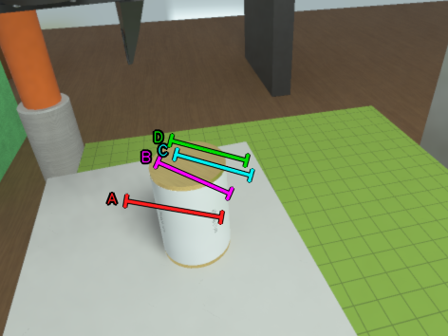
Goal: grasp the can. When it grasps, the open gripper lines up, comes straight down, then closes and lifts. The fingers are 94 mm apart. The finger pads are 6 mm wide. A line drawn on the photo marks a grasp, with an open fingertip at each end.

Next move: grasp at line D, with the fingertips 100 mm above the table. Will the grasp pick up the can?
No.
